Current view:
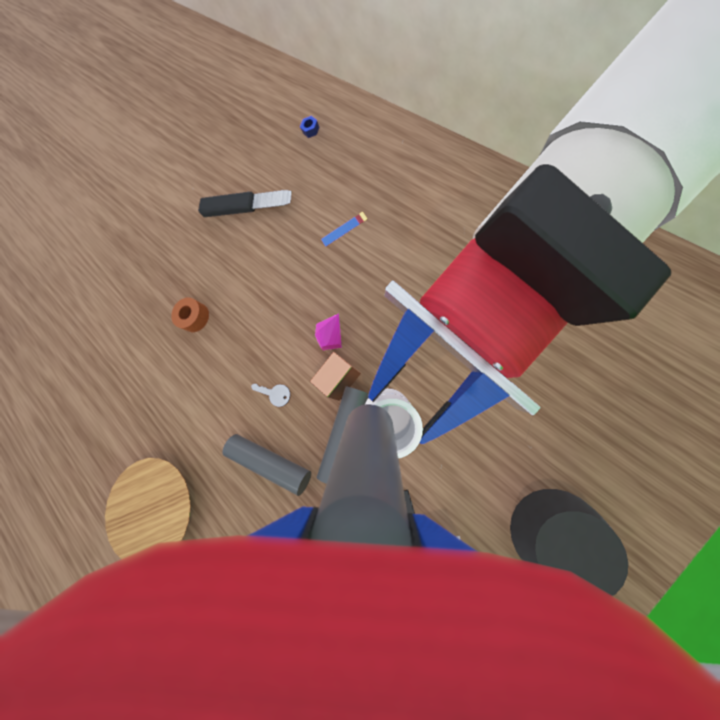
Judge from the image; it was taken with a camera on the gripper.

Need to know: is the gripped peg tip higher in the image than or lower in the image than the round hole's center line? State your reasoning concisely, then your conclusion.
Tip at (369, 427), round hole at (392, 428)
Gap along the axis ≈ 7.8 mm
Pushed straight in, it lands at (369, 424)
Its miss has a component of 4.6 px toward the top of the picture
Scale that way ≈ 1.91 px/mm
Offset = 4.6 / 1.91 = 2.4 mm
=> higher
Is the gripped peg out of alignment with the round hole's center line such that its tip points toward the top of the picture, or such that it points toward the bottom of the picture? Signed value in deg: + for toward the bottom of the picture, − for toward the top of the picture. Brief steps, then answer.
Tip at (369, 427)
50 mm back along its center line: (365, 473)
If it were straight, that would be at (368, 459)
The difference has a component of 14.0 px toward the bottom of the picture
At about 2.89 px/mm, that's 14.0 / 2.89 = 4.8 mm
Its back end leans asin(4.8 / 50) = 6° that way, so its tip points toward the top of the picture
=> -6
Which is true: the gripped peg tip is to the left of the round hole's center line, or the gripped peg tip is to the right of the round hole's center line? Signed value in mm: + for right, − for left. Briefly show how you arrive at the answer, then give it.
Tip at (369, 427), round hole at (392, 428)
Gap along the axis ≈ 7.8 mm
Pushed straight in, it lands at (369, 424)
Its miss has a component of 22.4 px left
Scale that way ≈ 1.92 px/mm
Offset = 22.4 / 1.92 = 11.7 mm
=> -11.7
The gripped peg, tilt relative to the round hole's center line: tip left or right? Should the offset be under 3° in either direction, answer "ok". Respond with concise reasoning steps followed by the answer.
Tip at (369, 427)
50 mm back along its center line: (365, 473)
If it were straight, that would be at (368, 459)
The difference has a component of 2.2 px left
At about 2.9 px/mm, that's 2.2 / 2.9 = 0.8 mm
Its back end leans asin(0.8 / 50) = 1° that way, so its tip points right
=> ok
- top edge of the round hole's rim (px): (392, 405)
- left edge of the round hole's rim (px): (368, 428)
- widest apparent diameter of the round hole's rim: 47 px
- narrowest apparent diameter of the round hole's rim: 46 px
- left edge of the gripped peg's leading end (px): (345, 427)
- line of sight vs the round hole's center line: 13°
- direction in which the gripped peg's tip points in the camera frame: [0.05, -0.11, 0.99]
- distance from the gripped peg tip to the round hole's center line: 11.9 mm
